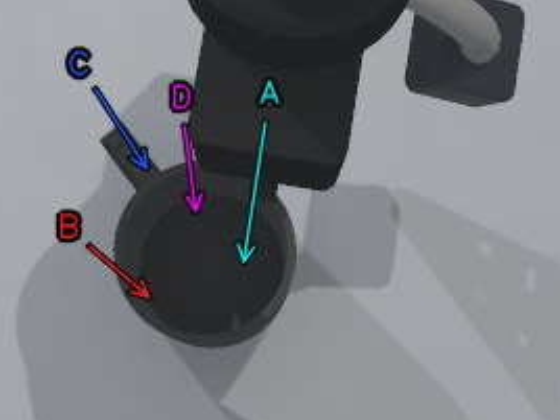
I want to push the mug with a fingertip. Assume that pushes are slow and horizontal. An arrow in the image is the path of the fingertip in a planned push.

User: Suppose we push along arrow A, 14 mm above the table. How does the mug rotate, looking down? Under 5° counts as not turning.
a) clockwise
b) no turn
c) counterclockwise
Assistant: a
